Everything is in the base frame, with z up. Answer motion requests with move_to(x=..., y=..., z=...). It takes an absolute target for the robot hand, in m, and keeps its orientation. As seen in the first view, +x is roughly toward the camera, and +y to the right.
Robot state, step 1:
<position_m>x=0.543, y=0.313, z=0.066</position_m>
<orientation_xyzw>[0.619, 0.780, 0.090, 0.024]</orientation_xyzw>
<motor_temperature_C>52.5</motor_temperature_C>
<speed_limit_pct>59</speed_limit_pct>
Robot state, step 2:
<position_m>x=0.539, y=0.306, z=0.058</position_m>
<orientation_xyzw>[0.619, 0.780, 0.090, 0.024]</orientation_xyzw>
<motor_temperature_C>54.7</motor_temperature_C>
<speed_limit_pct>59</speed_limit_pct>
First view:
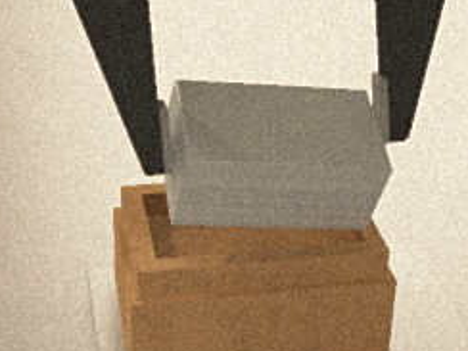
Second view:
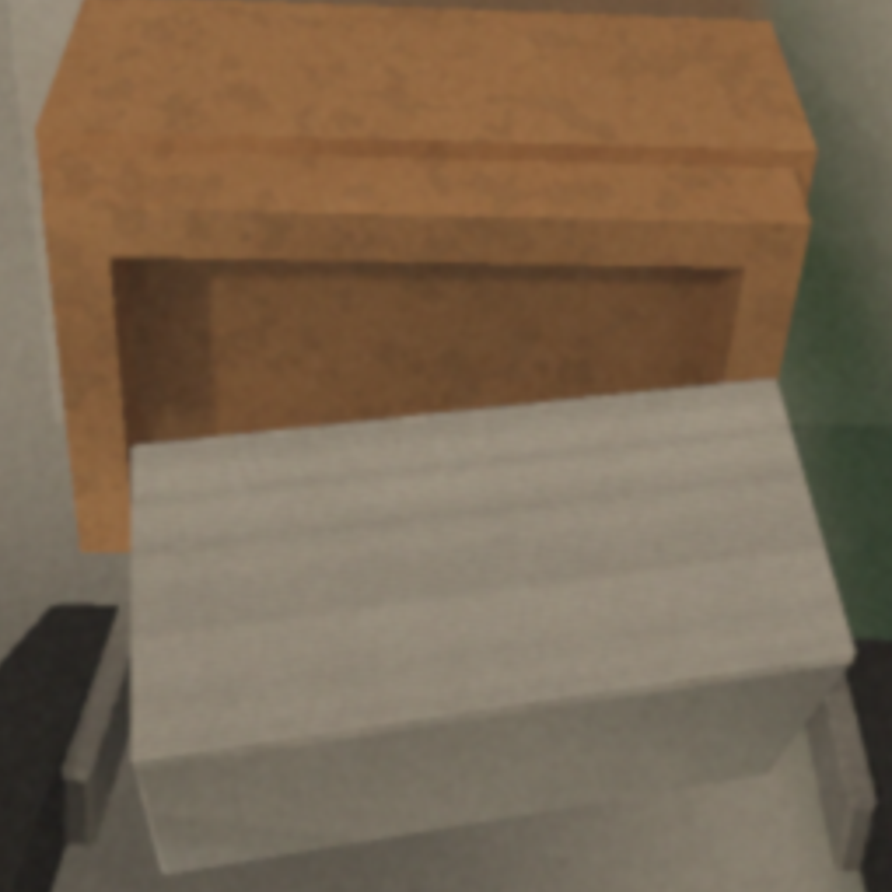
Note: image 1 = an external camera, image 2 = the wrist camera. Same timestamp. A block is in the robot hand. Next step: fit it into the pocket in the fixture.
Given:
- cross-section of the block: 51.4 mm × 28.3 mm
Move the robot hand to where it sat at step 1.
move_to(x=0.543, y=0.313, z=0.066)

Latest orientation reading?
[0.619, 0.780, 0.090, 0.024]

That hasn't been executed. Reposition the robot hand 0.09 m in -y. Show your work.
Now at x=0.539, y=0.306, z=0.058
Move by x=0.000, y=-0.090, z=0.000
x: 0.539 + 0.000 = 0.539
y: 0.306 - 0.090 = 0.216
z: 0.058 + 0.000 = 0.058
Answer: move_to(x=0.539, y=0.216, z=0.058)
